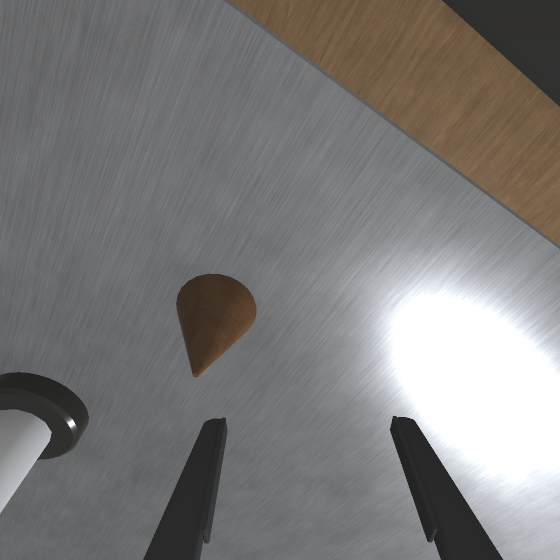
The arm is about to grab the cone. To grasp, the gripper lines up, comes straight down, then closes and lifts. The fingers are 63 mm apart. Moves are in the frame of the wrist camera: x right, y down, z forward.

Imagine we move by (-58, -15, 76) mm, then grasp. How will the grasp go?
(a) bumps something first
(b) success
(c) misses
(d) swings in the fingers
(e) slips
b
